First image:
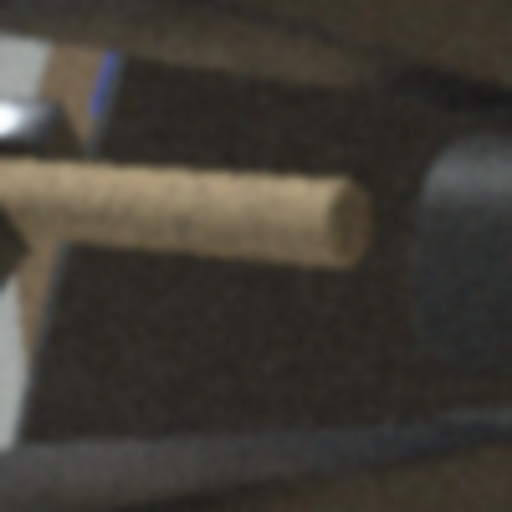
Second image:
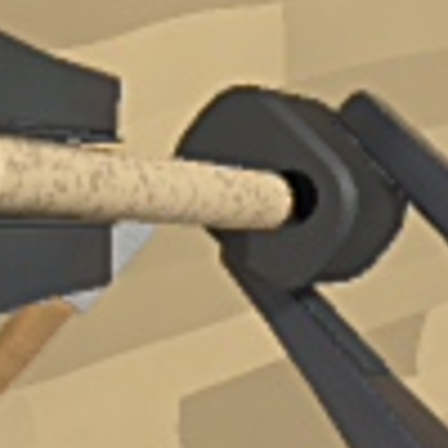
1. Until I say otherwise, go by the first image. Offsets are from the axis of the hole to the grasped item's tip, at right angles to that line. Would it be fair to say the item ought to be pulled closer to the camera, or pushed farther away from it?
pushed

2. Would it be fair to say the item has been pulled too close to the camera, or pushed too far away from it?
pulled

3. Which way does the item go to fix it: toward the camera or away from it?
Away from the camera, 1.3 mm.

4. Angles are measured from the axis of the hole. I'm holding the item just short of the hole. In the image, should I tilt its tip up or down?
Up

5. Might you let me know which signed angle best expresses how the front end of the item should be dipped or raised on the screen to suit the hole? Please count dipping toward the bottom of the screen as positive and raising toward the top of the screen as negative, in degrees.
-2°

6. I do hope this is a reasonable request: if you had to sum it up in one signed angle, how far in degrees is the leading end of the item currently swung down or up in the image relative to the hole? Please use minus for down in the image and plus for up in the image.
-2°
